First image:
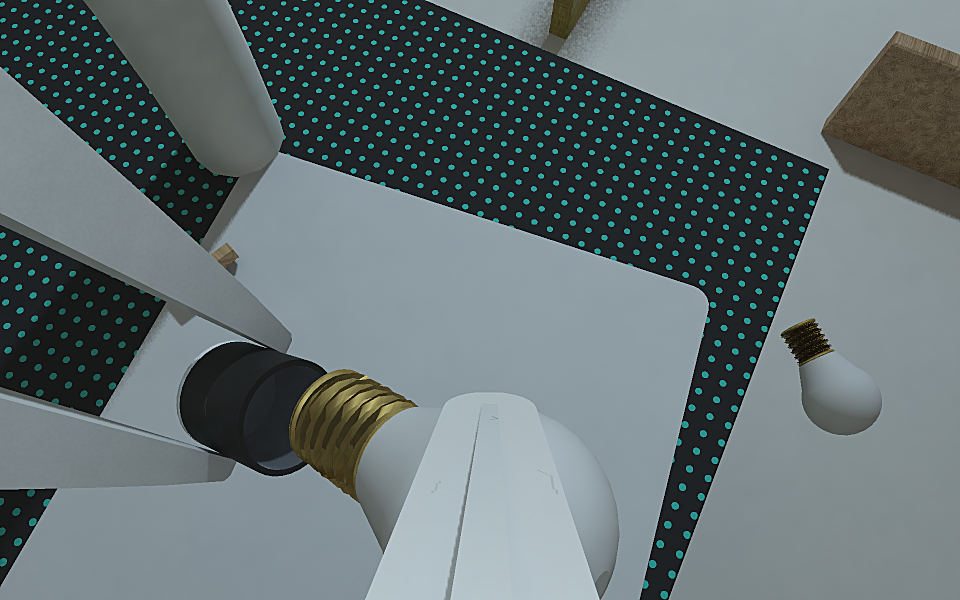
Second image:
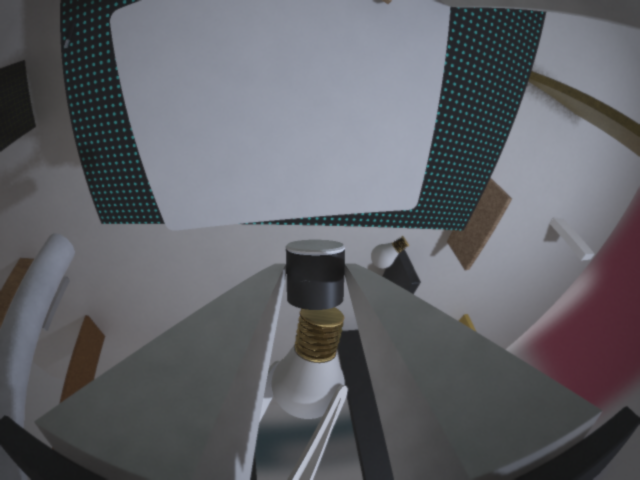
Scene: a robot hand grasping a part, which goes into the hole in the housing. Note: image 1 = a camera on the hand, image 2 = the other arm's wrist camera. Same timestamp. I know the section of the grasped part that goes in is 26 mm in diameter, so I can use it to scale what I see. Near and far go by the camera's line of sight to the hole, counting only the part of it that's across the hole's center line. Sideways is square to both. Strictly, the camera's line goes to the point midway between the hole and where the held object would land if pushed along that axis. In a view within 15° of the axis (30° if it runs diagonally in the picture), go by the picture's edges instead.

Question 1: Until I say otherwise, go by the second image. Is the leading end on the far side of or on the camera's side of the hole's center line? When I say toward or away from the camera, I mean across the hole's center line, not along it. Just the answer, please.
far side
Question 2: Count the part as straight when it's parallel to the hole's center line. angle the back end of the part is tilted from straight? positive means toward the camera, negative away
-4°
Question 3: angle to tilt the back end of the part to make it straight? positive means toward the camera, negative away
+4°
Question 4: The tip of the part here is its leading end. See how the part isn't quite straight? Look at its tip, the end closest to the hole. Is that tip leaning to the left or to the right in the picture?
Right
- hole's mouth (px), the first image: [290, 417]
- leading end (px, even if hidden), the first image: [329, 414]
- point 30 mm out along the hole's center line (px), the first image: [370, 449]
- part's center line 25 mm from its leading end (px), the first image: [397, 458]
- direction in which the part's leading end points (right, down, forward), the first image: [-0.75, -0.30, 0.59]
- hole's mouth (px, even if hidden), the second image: [315, 298]
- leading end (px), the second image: [322, 312]
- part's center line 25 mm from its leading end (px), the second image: [315, 348]
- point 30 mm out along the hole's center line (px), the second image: [315, 346]
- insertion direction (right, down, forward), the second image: [0.00, -0.98, -0.17]
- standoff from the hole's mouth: 9.9 mm
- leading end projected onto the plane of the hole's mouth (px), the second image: [322, 296]
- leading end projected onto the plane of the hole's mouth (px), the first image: [305, 405]
